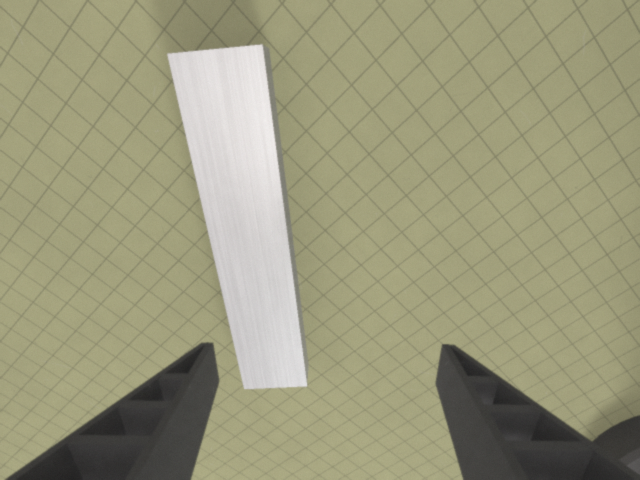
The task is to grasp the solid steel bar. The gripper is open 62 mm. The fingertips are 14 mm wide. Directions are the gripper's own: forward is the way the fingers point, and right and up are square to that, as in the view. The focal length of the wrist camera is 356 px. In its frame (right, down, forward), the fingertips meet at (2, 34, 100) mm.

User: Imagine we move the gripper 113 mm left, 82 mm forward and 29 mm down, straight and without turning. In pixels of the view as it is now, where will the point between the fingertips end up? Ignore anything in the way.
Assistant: (112, 290)

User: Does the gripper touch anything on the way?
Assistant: No

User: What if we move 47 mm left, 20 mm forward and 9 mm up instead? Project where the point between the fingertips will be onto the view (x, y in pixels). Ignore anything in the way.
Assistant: (181, 295)

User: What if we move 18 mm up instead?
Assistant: (326, 309)

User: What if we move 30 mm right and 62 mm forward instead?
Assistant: (394, 260)

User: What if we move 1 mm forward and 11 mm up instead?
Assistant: (326, 328)

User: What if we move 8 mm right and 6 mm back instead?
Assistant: (358, 379)

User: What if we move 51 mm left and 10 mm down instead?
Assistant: (151, 388)

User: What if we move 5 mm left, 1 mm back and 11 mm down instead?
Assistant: (309, 393)

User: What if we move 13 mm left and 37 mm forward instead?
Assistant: (290, 291)
